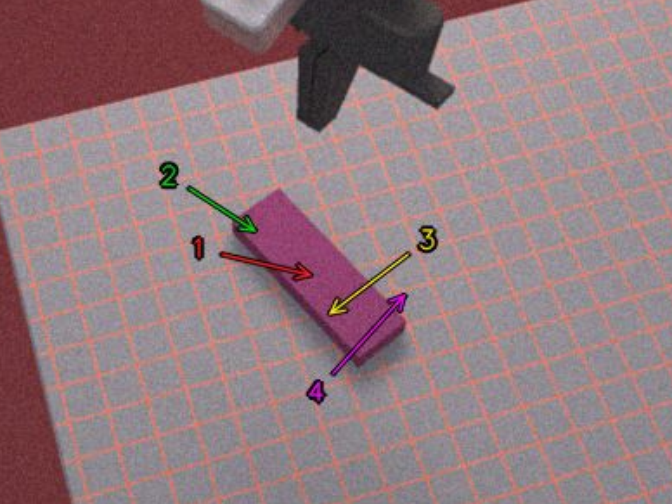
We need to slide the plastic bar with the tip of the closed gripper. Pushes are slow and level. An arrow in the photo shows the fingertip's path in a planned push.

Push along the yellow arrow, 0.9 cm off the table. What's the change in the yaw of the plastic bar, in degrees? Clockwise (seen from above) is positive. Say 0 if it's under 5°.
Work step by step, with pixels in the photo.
The push goes from (408, 254) to (330, 313).
In the photo, it goes mostly left.
The center of mass is at (317, 275).
The push's line passes below the center of mass.
Pushing left, below the center of mass, turns it clockwise.
Answer: 32
